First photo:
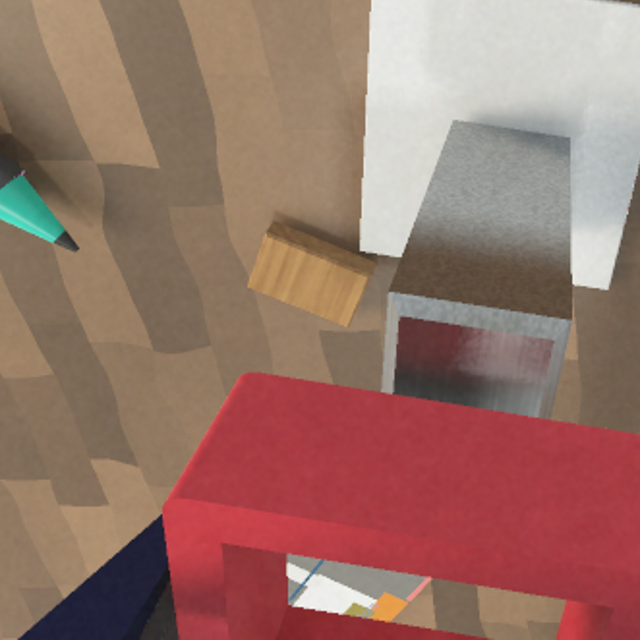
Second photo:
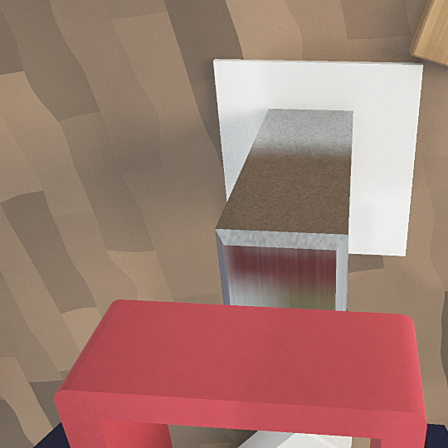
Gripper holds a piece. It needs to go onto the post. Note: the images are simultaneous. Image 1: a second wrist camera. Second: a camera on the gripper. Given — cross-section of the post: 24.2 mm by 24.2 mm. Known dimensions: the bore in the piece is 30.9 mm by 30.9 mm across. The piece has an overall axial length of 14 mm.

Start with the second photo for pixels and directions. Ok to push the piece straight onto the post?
Yes. It's lined up and straight, so push it straight on.
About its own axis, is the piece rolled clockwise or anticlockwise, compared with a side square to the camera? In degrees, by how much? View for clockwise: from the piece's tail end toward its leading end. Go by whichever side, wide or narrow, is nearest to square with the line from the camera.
Anticlockwise, 10°
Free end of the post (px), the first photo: x=468, y=386
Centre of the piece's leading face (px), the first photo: x=431, y=540
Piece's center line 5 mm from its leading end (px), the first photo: x=422, y=586
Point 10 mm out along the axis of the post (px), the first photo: x=458, y=444
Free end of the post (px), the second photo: x=281, y=291
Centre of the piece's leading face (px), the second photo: x=266, y=408
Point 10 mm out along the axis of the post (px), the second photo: x=273, y=332
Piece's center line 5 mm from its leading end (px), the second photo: x=260, y=440
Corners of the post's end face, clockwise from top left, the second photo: x=224, y=245, x=336, y=250, x=335, y=333, x=232, y=327
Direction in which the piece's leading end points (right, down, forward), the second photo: [0.07, -0.45, 0.89]
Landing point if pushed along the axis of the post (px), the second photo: x=287, y=294
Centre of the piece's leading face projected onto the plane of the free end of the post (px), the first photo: x=461, y=380
